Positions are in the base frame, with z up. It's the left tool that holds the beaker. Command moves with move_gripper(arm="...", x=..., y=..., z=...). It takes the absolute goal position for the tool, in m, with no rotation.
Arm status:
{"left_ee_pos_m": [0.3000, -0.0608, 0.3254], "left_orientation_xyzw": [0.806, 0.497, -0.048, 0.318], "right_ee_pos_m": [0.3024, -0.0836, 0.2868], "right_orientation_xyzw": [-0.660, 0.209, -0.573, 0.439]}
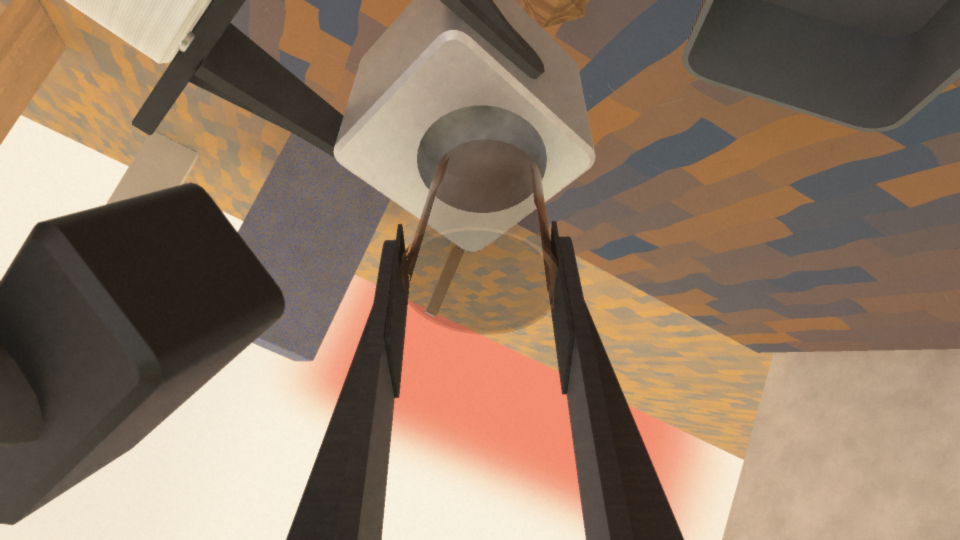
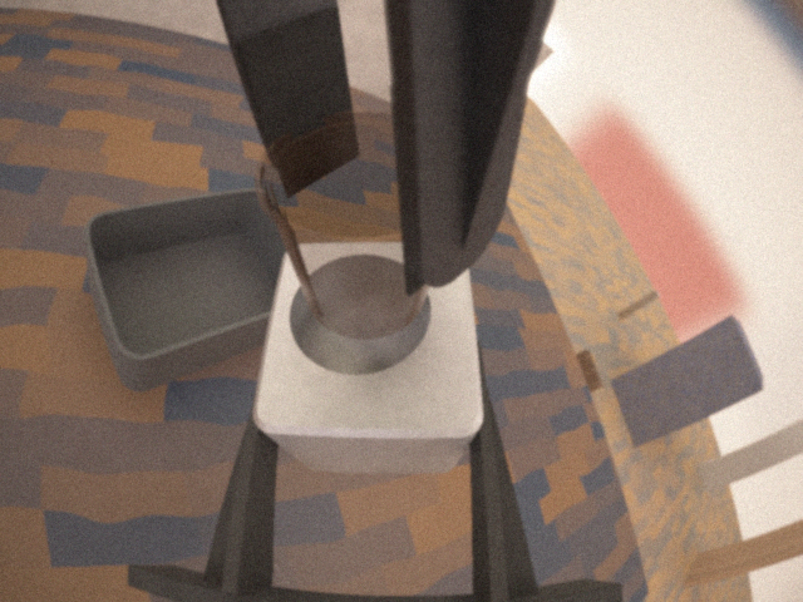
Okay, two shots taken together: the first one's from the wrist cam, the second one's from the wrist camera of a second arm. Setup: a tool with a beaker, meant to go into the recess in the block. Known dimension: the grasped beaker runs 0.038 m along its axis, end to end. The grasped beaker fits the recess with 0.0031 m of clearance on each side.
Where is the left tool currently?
[0.3000, -0.0608, 0.3254]

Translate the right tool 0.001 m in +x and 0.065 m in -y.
move_gripper(arm="right", x=0.3034, y=-0.1486, z=0.2868)
